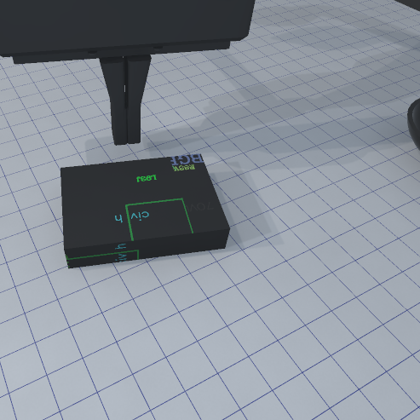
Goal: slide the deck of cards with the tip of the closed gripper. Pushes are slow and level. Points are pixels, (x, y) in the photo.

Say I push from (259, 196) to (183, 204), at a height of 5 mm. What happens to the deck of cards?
It slides along with almost no turn.
